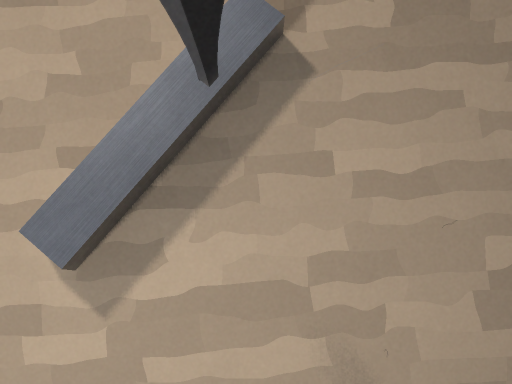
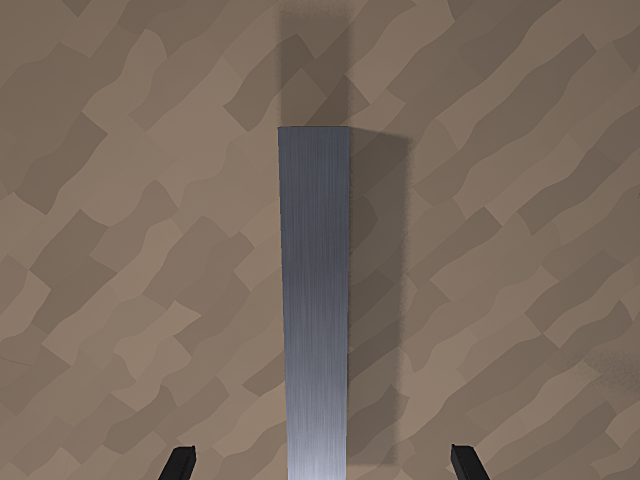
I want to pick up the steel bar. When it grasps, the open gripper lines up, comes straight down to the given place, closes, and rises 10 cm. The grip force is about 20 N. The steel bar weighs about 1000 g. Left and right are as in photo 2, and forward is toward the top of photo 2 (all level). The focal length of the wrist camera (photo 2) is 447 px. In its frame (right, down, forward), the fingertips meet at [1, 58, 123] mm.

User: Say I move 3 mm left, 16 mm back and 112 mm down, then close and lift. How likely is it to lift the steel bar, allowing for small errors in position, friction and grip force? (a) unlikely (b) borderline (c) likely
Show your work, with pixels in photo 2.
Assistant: Open fingertips: [249, 324] and [382, 323]
Their height above the table: 9 mm
Way in: clear.
The fingers overlap it by 12 mm from their tips.
Width at the pads: 31 mm
Once gripped, the pads press on it head-on.
Weight: about 1000 g
Center of mass: [315, 314], 6 mm horizontally from the middle of where it's gripped
The pads can hold that.
Answer: c
